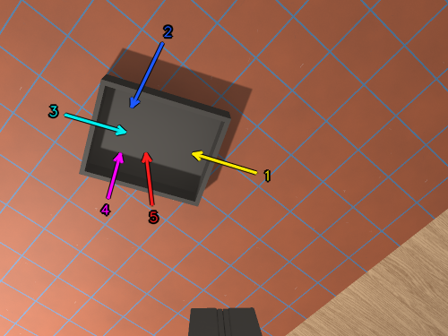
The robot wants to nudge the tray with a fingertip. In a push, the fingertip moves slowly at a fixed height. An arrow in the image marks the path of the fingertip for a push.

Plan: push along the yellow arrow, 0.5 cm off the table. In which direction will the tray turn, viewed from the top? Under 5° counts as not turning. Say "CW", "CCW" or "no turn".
no turn
